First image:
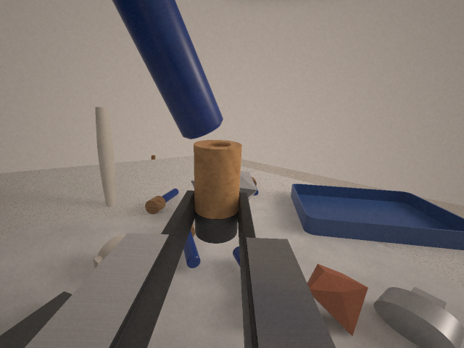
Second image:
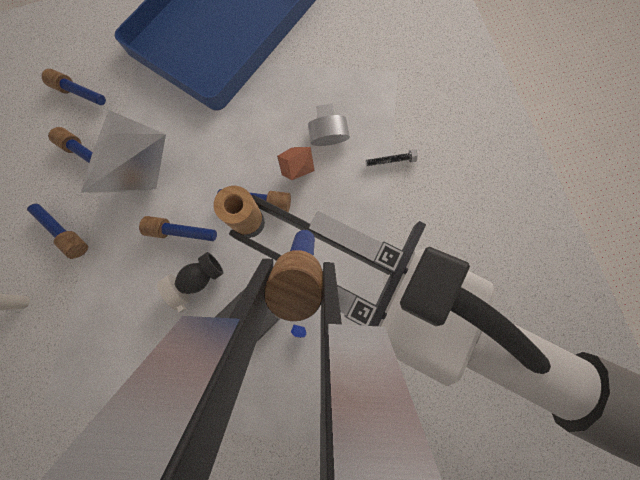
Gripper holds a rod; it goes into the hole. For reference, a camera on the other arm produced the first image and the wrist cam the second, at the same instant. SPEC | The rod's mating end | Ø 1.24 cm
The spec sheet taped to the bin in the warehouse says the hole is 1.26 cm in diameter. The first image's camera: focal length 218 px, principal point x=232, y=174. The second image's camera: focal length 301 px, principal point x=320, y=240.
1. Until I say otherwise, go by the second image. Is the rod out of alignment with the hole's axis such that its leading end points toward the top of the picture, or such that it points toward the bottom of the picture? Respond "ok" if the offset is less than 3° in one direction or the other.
Up
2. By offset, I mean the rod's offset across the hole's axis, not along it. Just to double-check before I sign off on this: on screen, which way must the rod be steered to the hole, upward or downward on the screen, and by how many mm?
Upward, 25.6 mm
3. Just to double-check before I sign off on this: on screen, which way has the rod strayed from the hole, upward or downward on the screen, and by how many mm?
Downward, 25.6 mm
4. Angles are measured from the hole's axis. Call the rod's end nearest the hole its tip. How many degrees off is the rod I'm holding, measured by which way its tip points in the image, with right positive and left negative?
2°
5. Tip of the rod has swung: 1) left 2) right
2
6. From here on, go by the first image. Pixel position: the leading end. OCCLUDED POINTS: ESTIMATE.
x=204, y=130
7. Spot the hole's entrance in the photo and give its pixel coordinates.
x=218, y=144
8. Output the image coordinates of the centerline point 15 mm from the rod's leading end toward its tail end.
x=179, y=76
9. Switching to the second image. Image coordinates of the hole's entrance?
x=233, y=204
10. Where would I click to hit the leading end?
x=304, y=239
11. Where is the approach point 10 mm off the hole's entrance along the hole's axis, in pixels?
x=229, y=199
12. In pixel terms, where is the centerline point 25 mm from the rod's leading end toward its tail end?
x=302, y=252
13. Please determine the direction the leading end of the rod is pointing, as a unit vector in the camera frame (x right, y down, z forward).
[0.00, -0.27, 0.96]
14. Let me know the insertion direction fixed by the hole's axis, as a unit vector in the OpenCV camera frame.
[-0.04, 0.17, 0.98]
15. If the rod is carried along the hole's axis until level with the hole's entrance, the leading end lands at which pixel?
x=304, y=243
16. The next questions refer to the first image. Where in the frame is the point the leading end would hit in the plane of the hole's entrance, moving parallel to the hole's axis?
x=204, y=178
